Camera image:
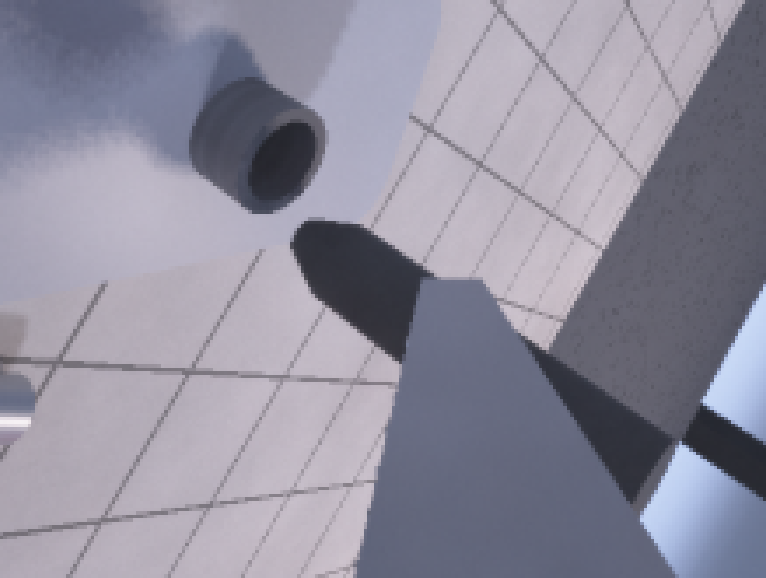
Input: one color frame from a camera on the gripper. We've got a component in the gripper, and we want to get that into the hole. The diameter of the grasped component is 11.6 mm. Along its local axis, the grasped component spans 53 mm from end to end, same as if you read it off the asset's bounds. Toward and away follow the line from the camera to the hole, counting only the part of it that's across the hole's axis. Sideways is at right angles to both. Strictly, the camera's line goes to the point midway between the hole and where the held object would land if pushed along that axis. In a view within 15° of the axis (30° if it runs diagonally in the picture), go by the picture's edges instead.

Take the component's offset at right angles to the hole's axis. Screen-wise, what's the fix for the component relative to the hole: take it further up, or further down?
Take it further up on the screen.
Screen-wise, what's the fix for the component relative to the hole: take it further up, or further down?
Take it further up on the screen.
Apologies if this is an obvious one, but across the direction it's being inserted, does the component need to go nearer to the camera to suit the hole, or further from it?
nearer
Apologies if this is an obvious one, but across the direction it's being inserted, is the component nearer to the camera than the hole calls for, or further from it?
further
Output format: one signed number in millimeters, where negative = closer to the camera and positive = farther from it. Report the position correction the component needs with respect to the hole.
-12
